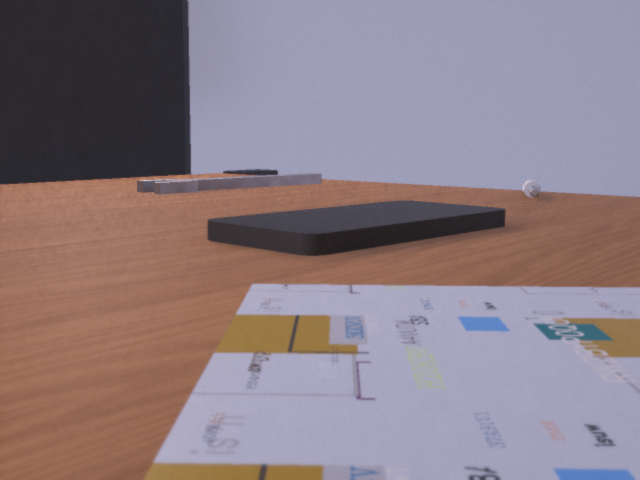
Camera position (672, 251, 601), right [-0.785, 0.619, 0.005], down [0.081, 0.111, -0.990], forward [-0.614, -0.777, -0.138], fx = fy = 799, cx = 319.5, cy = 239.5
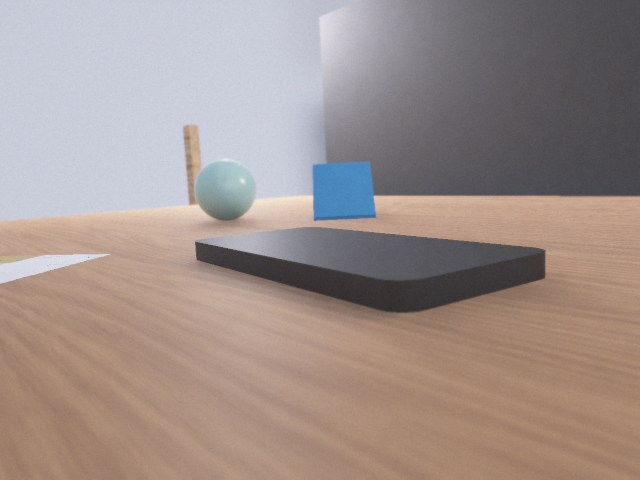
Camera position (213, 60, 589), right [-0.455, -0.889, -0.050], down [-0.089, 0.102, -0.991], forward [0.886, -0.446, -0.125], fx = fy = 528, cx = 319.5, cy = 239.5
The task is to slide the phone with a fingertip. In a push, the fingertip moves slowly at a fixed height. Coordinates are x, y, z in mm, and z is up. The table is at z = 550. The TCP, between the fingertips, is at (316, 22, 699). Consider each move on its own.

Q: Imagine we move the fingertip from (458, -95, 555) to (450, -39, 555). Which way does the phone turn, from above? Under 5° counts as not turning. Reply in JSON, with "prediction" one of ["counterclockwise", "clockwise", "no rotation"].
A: {"prediction": "counterclockwise"}

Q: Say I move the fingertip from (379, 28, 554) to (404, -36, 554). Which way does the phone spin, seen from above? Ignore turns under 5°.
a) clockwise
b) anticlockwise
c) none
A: c
